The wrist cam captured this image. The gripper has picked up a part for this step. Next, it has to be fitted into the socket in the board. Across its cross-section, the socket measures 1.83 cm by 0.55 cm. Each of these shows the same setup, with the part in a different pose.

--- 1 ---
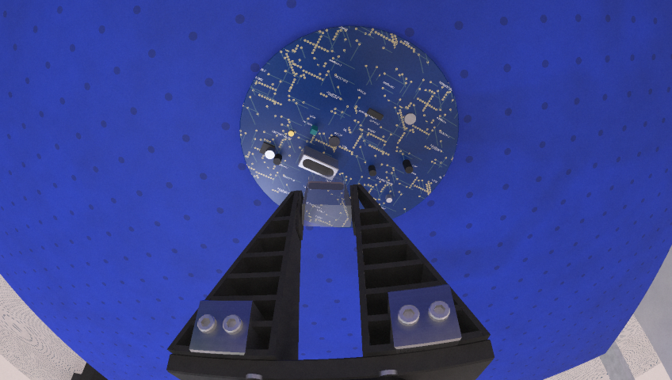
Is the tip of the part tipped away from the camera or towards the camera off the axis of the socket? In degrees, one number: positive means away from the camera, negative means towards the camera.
+2
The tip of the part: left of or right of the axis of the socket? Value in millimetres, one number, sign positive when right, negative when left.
+3.9
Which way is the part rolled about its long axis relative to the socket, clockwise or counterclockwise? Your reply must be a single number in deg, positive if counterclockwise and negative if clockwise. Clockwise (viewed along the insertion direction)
+23
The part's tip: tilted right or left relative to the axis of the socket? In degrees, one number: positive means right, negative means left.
-1
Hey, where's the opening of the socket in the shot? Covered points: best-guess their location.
[318, 168]
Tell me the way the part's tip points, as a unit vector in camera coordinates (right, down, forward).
[-0.04, -0.52, 0.86]
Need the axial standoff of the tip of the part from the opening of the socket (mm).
25.3

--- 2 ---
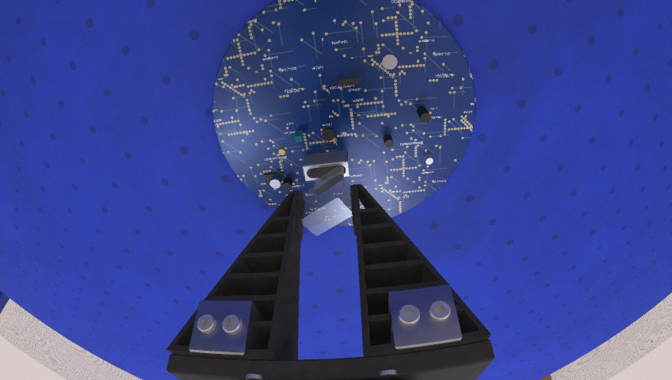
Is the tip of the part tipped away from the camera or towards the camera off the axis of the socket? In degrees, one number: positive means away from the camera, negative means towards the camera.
0
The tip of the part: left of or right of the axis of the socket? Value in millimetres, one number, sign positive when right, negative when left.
+1.6
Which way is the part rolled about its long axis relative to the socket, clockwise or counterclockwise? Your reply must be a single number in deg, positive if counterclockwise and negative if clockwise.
+31
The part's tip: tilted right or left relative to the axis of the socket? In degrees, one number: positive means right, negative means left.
+1
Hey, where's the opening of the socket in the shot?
[326, 171]
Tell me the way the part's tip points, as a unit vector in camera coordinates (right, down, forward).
[0.02, -0.58, 0.82]
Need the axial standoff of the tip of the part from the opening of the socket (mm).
0.3

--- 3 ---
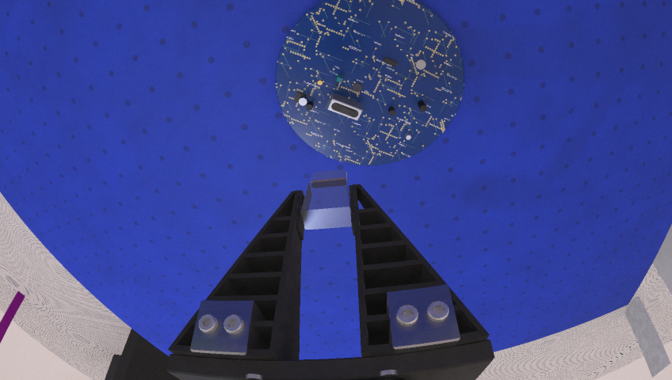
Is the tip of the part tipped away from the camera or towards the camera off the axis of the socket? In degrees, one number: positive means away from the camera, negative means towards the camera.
0
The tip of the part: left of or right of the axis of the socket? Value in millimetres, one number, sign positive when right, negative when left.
-7.1
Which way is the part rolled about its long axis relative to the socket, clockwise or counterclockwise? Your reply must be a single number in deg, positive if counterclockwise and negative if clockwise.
+29
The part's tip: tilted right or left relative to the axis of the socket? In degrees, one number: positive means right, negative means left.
0
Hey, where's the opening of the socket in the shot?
[345, 110]
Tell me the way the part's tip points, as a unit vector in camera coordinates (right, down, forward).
[0.02, -0.61, 0.79]
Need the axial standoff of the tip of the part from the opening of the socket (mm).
69.3

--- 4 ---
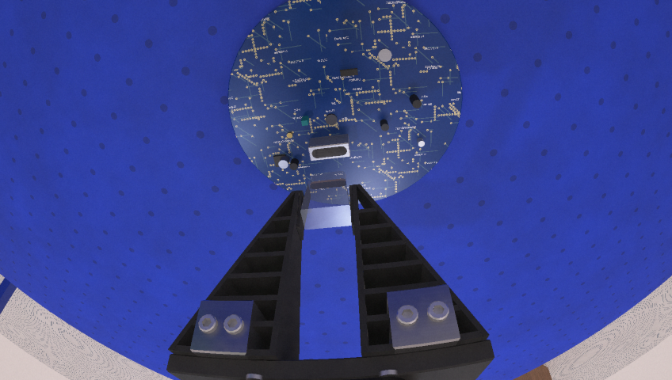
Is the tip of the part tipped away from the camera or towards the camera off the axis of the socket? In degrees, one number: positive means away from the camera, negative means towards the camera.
0
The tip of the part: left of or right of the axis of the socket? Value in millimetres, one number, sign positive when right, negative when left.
0.0
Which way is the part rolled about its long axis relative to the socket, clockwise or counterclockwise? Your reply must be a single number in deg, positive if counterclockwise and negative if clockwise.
0
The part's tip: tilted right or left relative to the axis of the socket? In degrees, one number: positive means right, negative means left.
0
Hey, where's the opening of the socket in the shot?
[329, 152]
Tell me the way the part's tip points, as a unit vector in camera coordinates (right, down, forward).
[0.00, -0.58, 0.82]
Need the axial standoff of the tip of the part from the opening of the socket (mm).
22.0

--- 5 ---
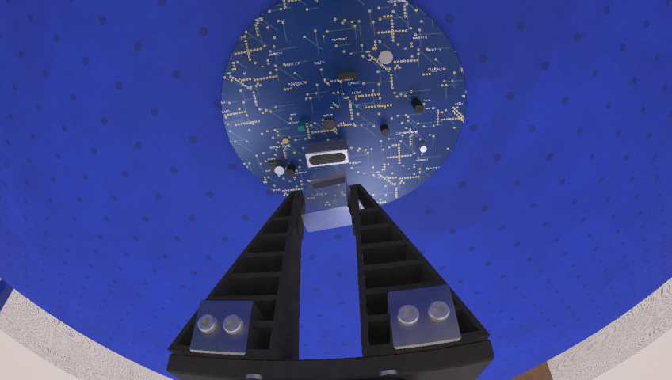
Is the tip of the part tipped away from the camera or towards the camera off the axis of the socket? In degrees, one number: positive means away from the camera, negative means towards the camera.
-4
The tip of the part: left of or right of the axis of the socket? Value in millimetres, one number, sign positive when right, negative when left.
+1.5
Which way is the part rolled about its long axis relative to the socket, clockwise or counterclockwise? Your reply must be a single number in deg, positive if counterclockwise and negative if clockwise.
+9
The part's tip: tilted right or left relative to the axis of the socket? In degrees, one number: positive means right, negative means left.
+1
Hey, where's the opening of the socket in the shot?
[327, 158]
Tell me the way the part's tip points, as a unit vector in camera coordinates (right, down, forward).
[0.02, -0.65, 0.76]
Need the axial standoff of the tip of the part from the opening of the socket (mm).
13.7

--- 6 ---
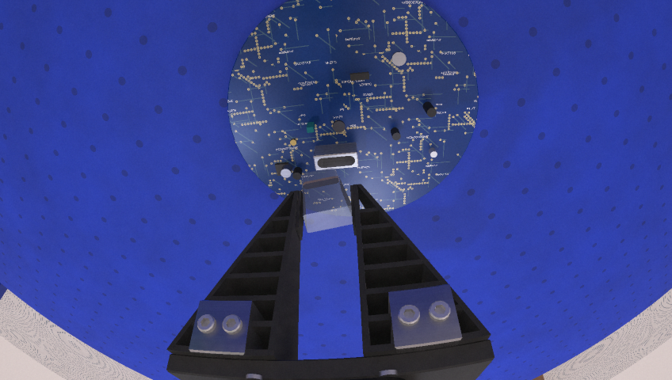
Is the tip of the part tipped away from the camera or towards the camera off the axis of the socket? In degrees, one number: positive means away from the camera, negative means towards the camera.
-5
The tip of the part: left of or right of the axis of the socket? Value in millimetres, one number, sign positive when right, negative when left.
-7.9
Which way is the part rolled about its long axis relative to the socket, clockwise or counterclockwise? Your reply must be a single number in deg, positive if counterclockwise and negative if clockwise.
+1
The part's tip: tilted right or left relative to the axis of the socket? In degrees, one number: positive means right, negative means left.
-11
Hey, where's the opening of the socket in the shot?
[336, 161]
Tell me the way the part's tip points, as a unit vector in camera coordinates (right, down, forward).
[-0.18, -0.64, 0.75]
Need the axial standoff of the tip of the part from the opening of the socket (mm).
9.0

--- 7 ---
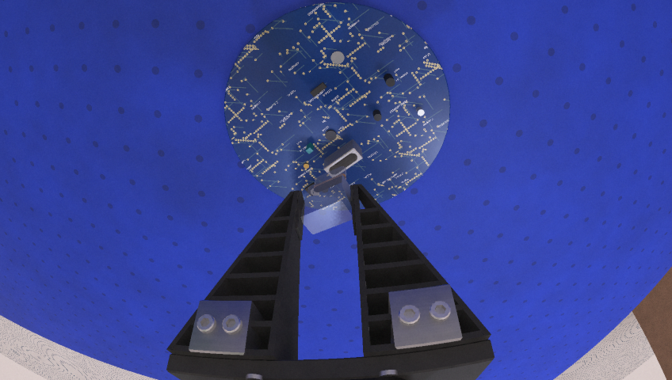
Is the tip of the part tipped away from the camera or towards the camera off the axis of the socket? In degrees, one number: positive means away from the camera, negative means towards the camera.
-2
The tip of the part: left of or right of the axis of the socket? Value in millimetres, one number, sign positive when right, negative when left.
-6.2
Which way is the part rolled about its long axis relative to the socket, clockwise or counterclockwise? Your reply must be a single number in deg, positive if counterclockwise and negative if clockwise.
-10
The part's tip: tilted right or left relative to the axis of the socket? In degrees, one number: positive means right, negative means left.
+2
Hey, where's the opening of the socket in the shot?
[343, 164]
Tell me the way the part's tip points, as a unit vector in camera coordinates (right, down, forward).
[0.04, -0.60, 0.80]
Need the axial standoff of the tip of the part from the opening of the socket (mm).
25.9

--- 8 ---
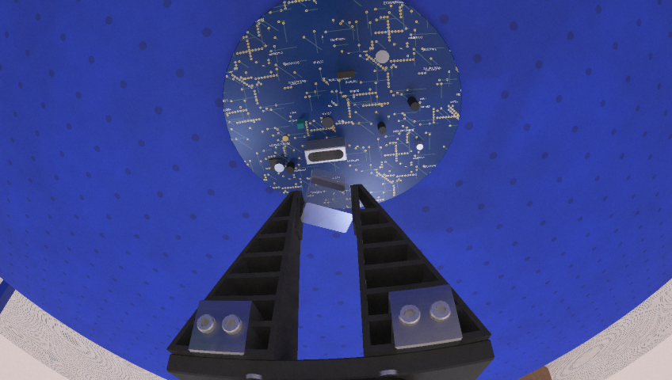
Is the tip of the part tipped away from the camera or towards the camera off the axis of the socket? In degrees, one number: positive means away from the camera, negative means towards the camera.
-1
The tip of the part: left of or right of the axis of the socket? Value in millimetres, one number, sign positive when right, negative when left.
+1.7
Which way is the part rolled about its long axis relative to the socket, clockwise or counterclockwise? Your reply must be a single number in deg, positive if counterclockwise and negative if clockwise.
-26
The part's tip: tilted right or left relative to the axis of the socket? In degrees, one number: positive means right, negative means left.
0
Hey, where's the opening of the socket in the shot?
[325, 155]
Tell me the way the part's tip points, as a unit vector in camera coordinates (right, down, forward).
[0.00, -0.59, 0.80]
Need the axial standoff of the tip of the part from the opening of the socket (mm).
18.3
